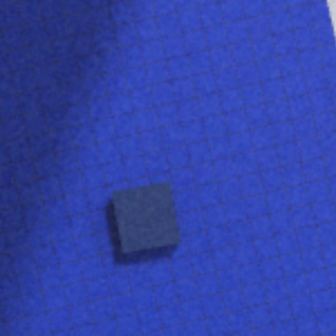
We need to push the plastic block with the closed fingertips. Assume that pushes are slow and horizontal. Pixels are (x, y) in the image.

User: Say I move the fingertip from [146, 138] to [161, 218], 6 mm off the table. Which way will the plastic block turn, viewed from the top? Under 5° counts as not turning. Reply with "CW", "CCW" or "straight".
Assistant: CW
